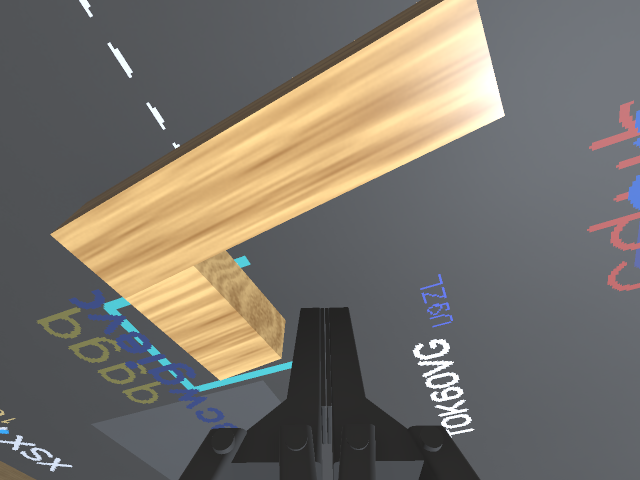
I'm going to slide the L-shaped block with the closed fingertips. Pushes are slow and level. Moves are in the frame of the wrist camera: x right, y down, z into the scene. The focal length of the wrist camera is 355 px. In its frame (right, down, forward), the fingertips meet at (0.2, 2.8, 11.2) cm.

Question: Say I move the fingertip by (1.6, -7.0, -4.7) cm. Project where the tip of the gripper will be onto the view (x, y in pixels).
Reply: (418, 8)

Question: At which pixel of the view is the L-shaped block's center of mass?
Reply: (244, 217)

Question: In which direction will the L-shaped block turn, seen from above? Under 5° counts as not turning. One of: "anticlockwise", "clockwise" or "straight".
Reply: anticlockwise
